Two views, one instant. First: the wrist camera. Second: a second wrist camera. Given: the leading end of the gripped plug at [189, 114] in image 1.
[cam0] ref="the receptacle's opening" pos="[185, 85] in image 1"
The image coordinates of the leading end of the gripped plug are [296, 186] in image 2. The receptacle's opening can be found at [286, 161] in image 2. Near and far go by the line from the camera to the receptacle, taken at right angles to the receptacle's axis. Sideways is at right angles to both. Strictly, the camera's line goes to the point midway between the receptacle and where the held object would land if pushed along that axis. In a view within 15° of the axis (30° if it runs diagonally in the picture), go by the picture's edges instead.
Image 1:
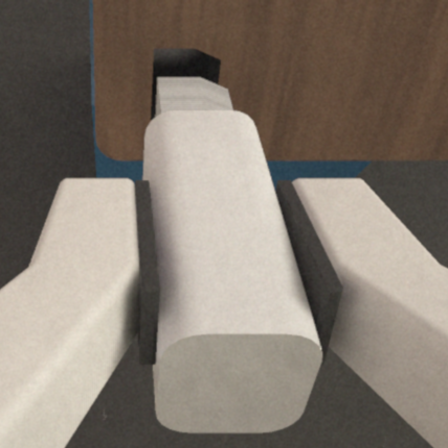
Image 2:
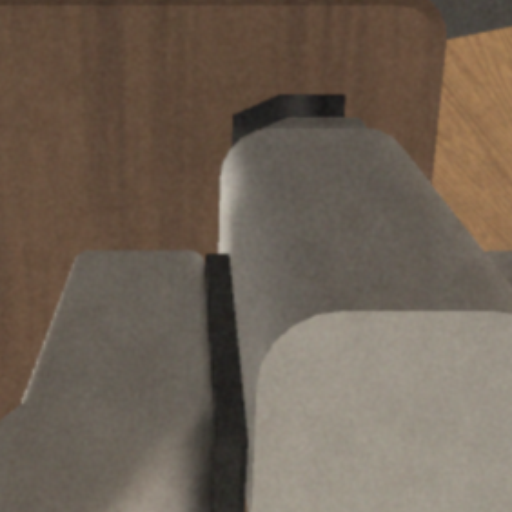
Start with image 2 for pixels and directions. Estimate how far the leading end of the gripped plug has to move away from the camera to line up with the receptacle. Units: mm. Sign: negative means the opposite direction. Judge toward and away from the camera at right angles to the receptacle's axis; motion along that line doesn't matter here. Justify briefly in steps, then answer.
Image 2: tip at [296, 186], receptacle at [286, 161]
Image 1: tip at [189, 114], receptacle at [185, 85]
Let g be the gap along the axis, d the offset away from image 2's camera, and s the offset to the right in image 2
s ≈ 0.0 mm
In image 2 it looks 2.5 mm out along the axis: 0.27 g + 0.96 d = 2.5
In image 1 it looks 4.5 mm out along the axis: 0.49 g - 0.86 d + 0.15 s = 4.5
Solving: g = 9.2 mm, d = 0.0 mm
=> 0.0

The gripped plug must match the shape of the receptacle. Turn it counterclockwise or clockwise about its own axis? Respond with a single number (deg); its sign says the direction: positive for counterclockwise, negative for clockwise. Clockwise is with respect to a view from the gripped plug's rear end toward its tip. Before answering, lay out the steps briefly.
Across its tip, its midline runs from [238, 186] to [353, 186]
Matched to the receptacle, that would run from [238, 186] to [353, 186]
So it's rolled about 0°
=> 0

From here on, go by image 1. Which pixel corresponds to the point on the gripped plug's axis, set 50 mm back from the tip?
[232, 372]

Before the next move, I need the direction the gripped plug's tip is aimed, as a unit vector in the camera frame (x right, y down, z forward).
[0.00, -0.68, 0.73]

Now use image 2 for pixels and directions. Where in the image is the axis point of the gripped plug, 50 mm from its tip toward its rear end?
[395, 443]

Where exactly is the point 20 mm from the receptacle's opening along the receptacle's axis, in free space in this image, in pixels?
[309, 220]

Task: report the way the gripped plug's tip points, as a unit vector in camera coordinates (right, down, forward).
[0.00, -0.43, 0.90]

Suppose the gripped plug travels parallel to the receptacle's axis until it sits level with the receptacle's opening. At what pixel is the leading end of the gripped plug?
[286, 161]

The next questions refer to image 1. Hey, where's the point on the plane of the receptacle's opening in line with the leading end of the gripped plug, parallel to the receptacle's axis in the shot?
[184, 85]

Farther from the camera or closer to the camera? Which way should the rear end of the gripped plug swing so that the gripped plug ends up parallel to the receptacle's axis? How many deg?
0 degrees
